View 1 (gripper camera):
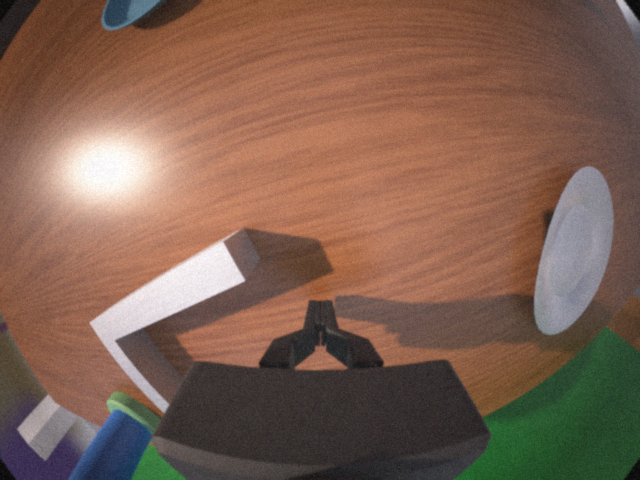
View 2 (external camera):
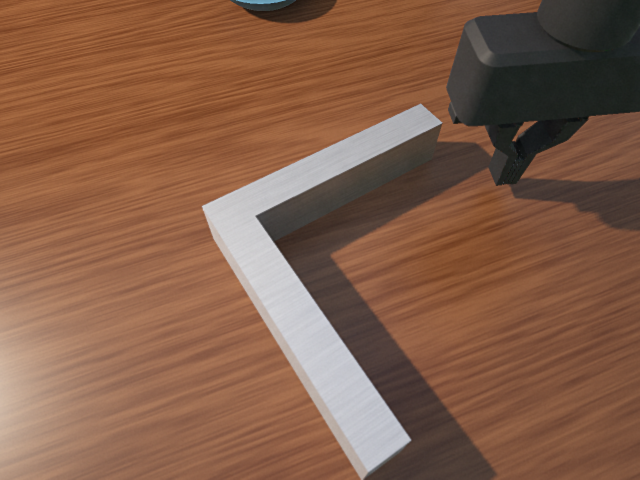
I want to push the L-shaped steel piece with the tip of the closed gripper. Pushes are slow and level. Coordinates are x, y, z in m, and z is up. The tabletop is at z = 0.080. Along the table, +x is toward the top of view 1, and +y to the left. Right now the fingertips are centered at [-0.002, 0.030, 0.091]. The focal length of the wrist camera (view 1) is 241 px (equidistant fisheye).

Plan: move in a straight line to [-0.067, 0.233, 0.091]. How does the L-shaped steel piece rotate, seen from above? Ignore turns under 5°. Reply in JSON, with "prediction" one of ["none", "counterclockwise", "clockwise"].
{"prediction": "none"}

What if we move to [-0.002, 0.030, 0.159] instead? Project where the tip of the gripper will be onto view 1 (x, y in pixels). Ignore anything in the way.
[321, 407]

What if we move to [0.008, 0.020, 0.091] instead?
[338, 296]

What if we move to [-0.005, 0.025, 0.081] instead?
[328, 306]

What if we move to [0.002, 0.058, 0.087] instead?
[274, 301]
